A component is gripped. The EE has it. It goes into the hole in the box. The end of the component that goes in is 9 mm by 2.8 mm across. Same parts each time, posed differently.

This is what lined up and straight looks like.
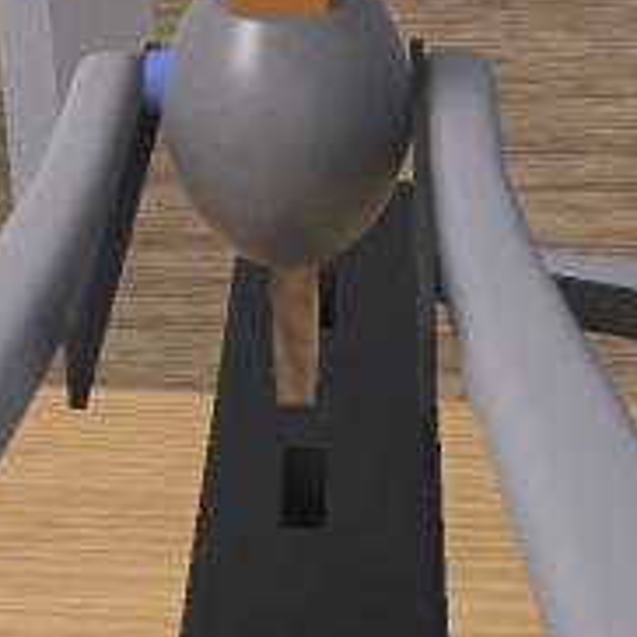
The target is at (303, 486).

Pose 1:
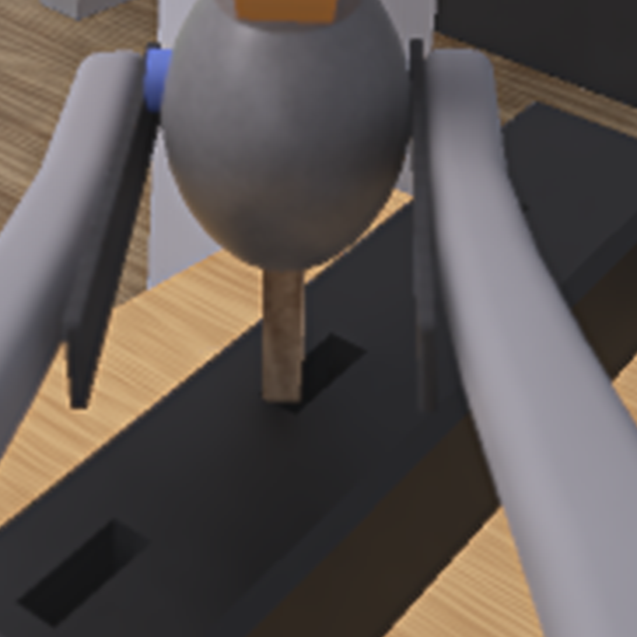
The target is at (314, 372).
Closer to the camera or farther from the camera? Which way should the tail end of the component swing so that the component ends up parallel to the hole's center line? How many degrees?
Closer, 1 degree

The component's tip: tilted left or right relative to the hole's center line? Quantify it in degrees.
Right, 1 degree

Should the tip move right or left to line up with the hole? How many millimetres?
Right, 2.4 mm

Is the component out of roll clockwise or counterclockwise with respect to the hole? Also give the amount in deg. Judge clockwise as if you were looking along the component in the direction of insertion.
Counterclockwise, 33 degrees

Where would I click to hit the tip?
(283, 364)

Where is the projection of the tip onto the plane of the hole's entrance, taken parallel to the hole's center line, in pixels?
(283, 371)

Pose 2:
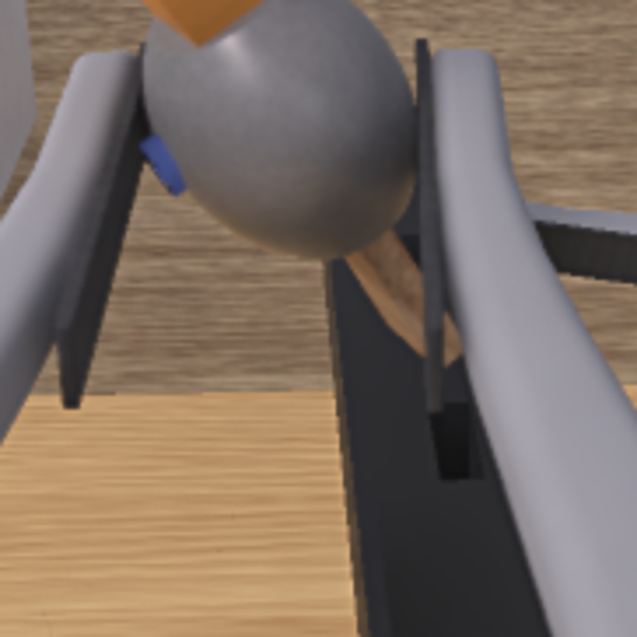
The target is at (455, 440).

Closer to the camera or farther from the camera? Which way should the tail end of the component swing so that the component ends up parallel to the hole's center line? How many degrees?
Farther, 4 degrees

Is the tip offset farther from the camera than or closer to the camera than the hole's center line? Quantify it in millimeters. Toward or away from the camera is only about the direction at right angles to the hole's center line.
Closer, 2.3 mm

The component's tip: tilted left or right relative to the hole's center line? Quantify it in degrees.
Right, 27 degrees

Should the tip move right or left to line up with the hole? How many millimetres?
Right, 2.0 mm

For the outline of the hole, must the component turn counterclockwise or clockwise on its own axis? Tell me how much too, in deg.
Clockwise, 22 degrees

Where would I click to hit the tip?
(428, 338)

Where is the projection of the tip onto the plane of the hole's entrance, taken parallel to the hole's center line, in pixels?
(430, 458)

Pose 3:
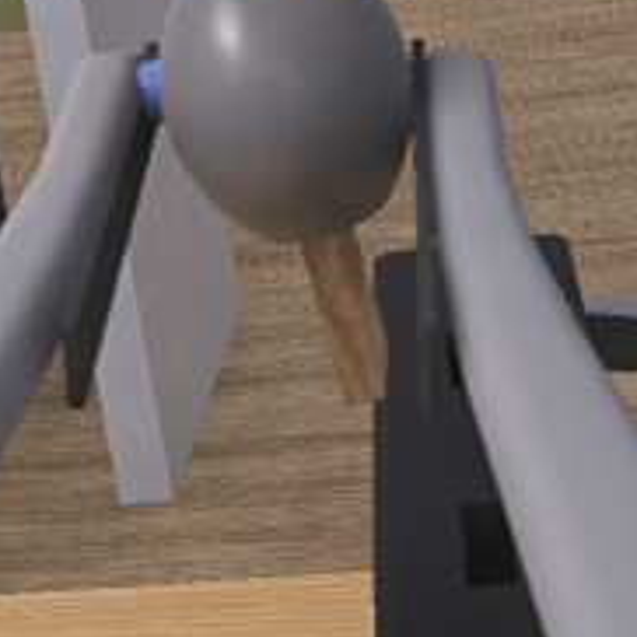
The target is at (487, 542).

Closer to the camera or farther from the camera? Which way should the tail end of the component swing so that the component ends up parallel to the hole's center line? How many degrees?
Closer, 7 degrees

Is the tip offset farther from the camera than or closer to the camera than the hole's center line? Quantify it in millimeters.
Farther, 6.4 mm

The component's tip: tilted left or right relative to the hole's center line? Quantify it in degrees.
Right, 7 degrees

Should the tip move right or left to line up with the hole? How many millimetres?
Right, 6.8 mm

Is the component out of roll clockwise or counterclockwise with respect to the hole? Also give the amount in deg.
Clockwise, 1 degree

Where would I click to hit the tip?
(368, 377)

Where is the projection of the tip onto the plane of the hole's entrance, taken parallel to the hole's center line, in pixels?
(387, 503)

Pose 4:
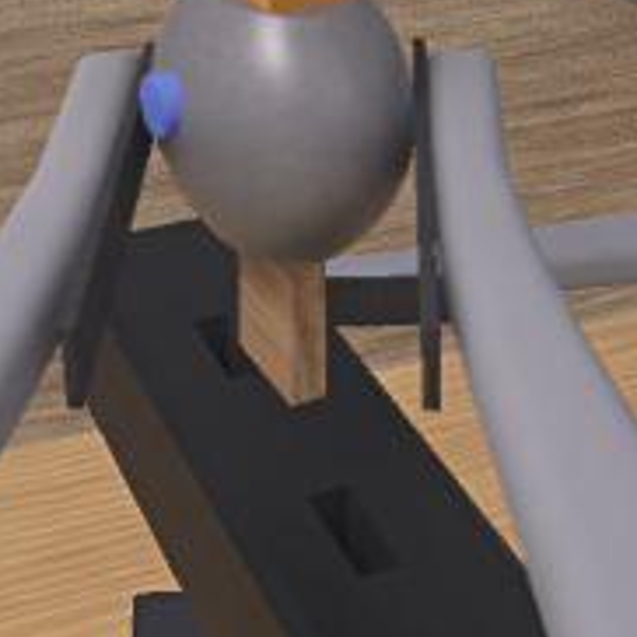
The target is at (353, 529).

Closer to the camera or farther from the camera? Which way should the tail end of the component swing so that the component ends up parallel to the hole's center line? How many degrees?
0 degrees

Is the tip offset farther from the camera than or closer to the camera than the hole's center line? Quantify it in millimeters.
Farther, 5.5 mm

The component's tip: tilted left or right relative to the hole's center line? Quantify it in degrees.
0 degrees

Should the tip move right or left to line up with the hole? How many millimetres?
Right, 5.5 mm

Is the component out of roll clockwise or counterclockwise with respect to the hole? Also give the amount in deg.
Counterclockwise, 4 degrees

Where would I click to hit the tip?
(281, 370)

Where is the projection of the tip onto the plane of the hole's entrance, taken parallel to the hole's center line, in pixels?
(282, 481)

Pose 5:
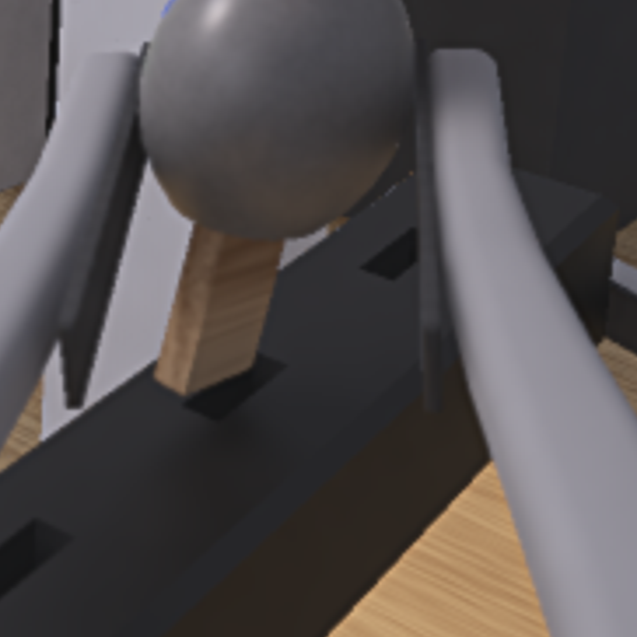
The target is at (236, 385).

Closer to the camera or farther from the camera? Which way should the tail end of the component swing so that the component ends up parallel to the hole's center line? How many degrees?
Closer, 8 degrees

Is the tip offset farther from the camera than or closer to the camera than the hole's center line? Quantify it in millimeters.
Closer, 3.6 mm

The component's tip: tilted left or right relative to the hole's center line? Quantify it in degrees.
Left, 12 degrees

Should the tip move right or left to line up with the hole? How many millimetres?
Right, 2.5 mm

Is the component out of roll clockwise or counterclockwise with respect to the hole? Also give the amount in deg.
Clockwise, 1 degree

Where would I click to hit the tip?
(203, 374)

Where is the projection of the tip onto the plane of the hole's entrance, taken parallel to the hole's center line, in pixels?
(201, 410)

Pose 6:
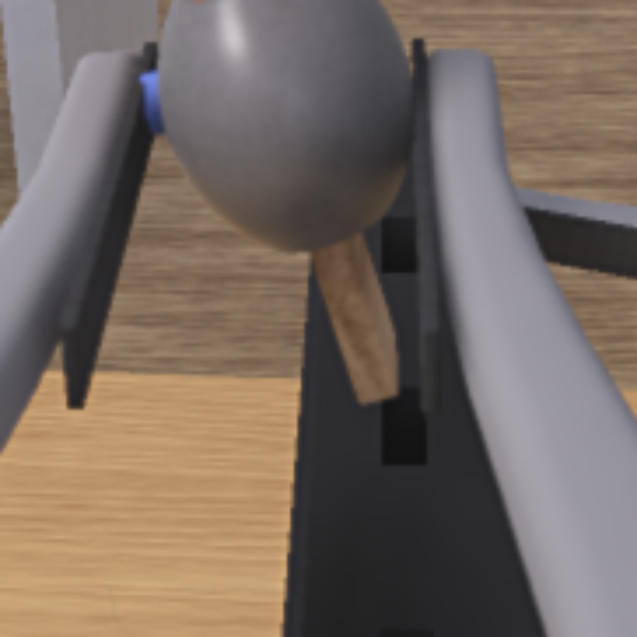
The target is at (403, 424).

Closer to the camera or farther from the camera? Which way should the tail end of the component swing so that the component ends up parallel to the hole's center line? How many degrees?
Closer, 8 degrees

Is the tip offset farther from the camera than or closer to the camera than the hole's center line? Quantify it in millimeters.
Closer, 3.5 mm

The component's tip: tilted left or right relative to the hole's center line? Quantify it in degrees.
Right, 16 degrees

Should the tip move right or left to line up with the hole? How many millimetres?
Right, 1.8 mm

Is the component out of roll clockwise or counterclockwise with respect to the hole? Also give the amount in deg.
Counterclockwise, 1 degree

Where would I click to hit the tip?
(379, 372)

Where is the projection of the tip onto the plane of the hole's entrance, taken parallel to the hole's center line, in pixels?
(381, 453)

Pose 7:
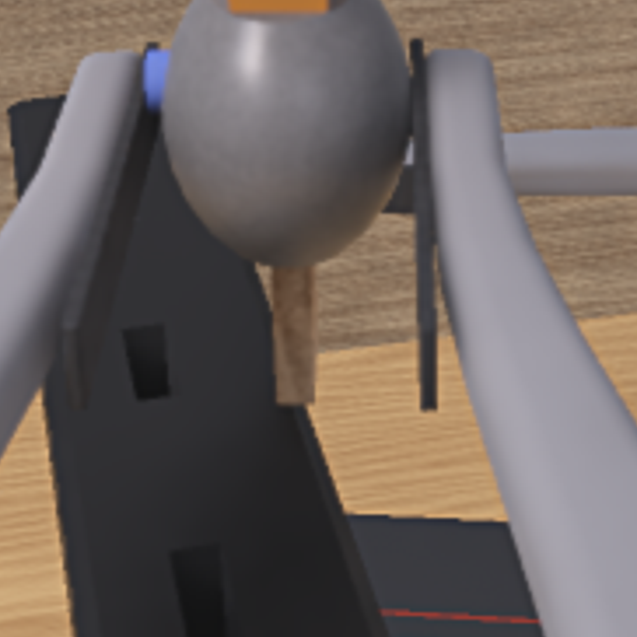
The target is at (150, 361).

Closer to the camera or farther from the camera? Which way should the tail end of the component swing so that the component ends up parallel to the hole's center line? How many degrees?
0 degrees

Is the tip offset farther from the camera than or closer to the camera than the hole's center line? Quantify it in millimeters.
Closer, 2.6 mm

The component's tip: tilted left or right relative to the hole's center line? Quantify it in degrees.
0 degrees

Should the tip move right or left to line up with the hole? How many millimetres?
Left, 11.4 mm

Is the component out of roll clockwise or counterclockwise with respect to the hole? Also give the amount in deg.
Clockwise, 15 degrees

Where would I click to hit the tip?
(298, 369)

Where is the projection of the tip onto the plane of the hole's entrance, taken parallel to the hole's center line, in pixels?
(298, 371)
